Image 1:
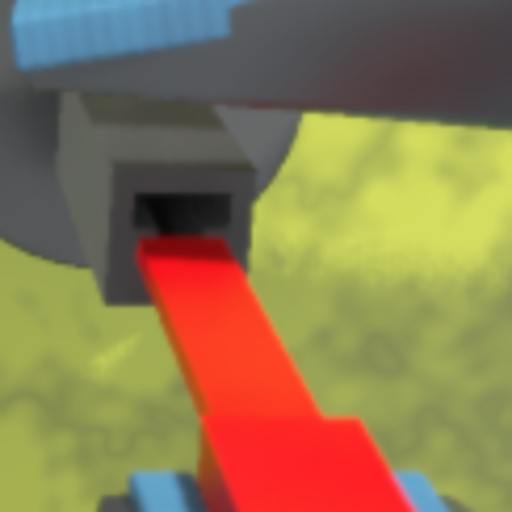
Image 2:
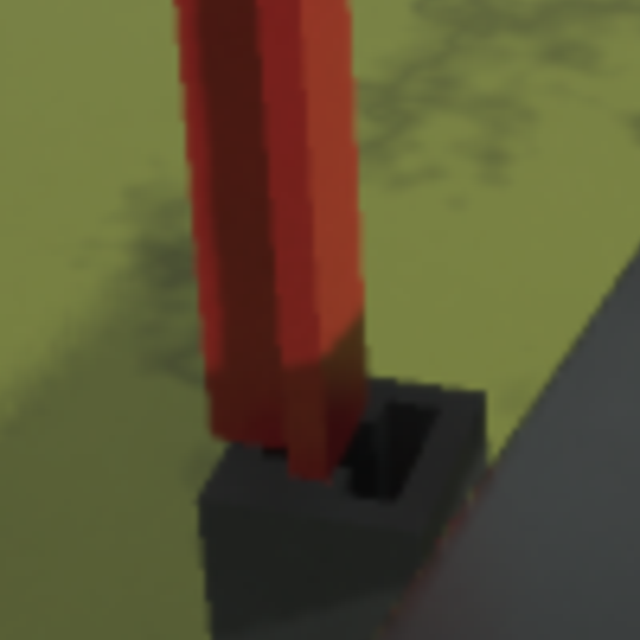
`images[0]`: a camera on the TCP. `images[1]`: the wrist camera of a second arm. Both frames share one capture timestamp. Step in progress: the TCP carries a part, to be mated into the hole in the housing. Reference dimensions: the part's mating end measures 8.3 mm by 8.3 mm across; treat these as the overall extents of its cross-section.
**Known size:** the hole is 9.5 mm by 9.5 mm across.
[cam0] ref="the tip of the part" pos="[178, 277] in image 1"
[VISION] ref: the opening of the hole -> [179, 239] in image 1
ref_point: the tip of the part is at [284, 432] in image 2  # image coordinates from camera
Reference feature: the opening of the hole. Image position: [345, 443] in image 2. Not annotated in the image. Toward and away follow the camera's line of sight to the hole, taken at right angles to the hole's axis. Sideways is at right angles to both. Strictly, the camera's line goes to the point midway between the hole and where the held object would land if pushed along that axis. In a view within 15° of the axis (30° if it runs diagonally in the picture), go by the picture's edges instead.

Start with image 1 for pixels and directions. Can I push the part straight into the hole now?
No. Shift the part 1.8 mm to the right and 3.5 mm nearer to the camera. Then push it straight in.
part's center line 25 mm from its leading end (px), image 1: [217, 363]
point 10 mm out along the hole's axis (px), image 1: [195, 270]
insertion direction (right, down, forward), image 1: [0.05, -0.34, 0.94]
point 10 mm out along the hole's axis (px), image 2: [336, 308]
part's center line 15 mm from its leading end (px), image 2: [270, 225]
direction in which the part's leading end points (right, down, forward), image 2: [0.00, 0.89, 0.46]
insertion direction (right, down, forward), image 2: [0.01, 0.88, 0.47]
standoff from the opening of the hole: 0.2 mm
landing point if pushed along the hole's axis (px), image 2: [284, 435]
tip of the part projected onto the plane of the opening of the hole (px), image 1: [177, 277]
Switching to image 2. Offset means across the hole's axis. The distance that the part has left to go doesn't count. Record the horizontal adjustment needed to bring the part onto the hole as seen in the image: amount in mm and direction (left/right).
3.7 mm right
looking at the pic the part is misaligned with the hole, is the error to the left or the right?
to the left
